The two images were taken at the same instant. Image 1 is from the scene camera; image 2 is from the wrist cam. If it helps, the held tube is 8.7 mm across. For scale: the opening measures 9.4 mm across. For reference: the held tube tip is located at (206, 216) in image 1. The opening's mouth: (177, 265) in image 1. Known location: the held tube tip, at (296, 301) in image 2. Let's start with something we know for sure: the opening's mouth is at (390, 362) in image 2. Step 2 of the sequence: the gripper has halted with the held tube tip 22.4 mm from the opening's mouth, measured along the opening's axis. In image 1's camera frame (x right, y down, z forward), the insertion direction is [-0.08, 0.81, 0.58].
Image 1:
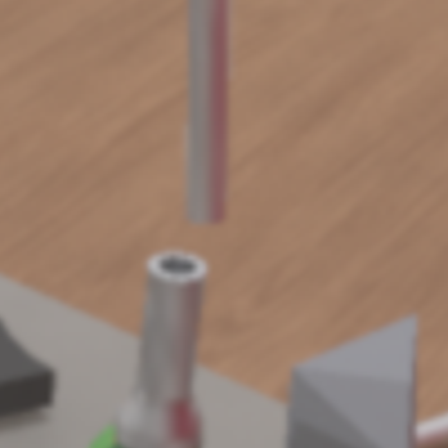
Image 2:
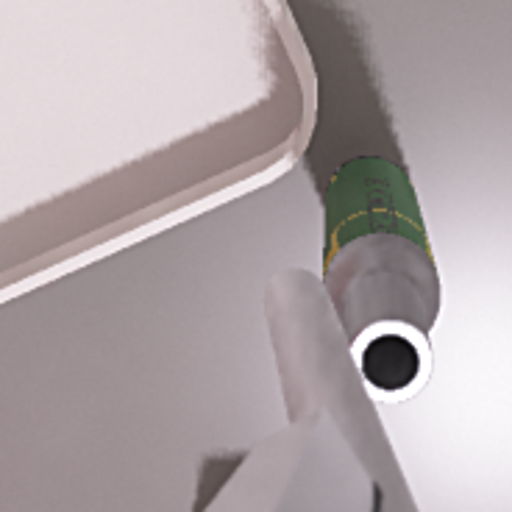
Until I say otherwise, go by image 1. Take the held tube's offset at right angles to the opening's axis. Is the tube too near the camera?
Yes
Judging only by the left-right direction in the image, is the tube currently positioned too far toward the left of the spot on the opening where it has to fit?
No
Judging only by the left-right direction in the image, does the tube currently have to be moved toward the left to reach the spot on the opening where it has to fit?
Yes
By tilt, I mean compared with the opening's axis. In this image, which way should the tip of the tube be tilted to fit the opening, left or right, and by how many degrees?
Left, 5.5 degrees
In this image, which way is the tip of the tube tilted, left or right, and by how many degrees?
Right, 5.5 degrees
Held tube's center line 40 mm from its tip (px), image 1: (209, 36)
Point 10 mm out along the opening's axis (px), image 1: (182, 225)
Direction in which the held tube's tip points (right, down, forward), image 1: [0.02, 0.82, 0.57]
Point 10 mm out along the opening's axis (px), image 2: (392, 382)
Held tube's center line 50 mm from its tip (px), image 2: (328, 402)
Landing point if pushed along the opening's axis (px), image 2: (299, 263)
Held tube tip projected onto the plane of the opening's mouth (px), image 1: (195, 308)
